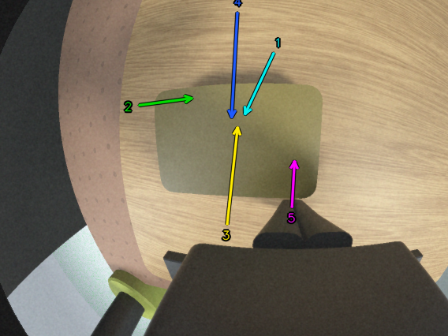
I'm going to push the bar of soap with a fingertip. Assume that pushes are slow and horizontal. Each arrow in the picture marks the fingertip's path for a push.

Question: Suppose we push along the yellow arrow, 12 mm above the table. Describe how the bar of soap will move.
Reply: It slides along with almost no turn.
